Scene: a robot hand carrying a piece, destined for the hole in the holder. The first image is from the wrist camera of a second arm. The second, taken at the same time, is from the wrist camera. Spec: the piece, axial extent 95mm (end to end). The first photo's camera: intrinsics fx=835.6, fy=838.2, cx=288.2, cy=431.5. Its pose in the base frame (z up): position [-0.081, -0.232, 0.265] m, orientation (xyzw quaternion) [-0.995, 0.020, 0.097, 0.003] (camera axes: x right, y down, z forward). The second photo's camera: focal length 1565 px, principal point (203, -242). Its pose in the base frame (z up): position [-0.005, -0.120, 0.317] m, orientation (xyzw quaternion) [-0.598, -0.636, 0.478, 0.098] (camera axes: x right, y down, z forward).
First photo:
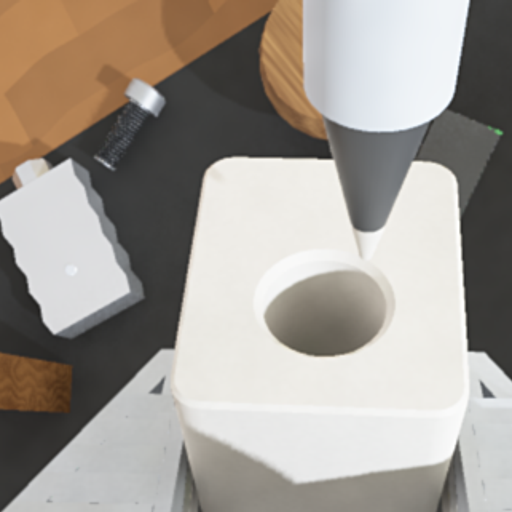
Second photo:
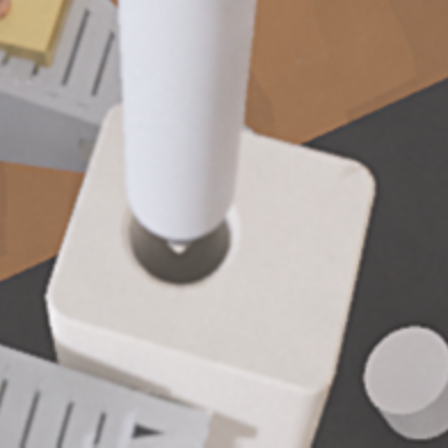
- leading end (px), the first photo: (365, 255)
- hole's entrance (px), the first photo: (324, 301)
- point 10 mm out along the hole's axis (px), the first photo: (325, 224)
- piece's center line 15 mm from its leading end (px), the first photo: (376, 114)
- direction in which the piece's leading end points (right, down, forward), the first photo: [0.02, 0.52, 0.85]
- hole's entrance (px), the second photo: (180, 230)
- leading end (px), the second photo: (179, 246)
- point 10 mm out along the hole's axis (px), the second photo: (181, 197)
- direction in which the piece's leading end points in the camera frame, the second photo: [-0.02, 0.59, 0.81]
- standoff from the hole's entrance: 5 mm
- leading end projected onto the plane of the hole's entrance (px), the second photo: (179, 262)
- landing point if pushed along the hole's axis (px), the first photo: (362, 296)
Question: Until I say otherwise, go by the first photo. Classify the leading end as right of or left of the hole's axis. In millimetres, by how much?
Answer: 4 mm right
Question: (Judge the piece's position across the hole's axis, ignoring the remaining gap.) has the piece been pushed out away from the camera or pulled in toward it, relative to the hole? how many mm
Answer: pushed out away from the camera, 1 mm
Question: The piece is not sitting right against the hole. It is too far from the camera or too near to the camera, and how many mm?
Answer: Too far from the camera, by 1 mm.
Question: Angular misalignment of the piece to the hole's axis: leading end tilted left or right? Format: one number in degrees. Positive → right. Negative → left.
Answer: 0
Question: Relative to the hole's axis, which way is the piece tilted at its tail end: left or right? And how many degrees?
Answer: 0°
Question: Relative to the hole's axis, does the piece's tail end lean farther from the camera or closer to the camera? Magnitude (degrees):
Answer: 0°
